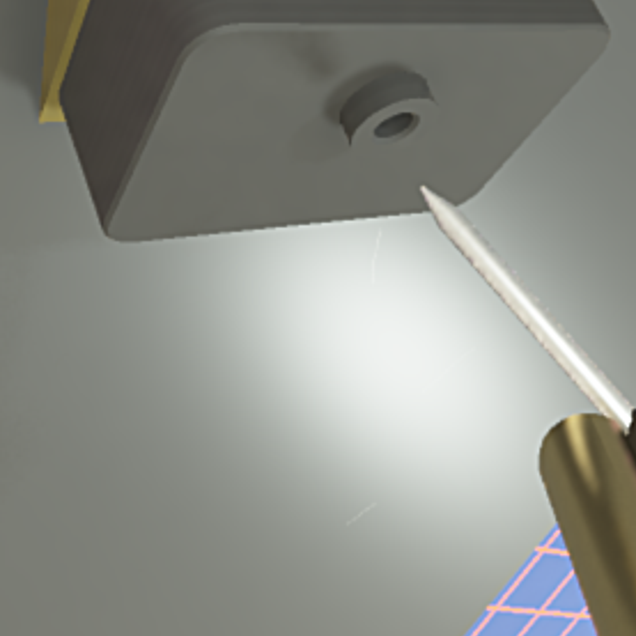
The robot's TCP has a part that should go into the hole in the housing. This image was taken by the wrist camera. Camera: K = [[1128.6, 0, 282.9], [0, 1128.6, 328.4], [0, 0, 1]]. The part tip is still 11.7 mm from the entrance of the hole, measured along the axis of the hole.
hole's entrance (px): (395, 128)

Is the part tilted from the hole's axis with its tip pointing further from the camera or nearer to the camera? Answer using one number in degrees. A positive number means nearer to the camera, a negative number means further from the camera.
19

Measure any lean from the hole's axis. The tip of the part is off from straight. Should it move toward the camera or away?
away
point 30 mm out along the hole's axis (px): (468, 284)
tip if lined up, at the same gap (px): (422, 186)

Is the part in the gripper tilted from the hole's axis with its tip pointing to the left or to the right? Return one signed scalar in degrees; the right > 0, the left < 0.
-16
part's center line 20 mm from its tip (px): (504, 281)
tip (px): (422, 187)
